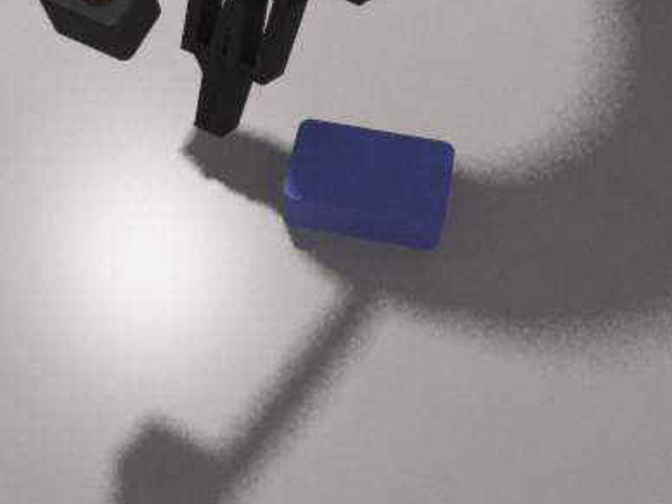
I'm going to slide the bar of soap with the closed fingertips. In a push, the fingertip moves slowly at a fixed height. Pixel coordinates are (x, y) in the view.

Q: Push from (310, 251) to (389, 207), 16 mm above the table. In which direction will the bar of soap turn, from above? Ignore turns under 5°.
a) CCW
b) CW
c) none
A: a
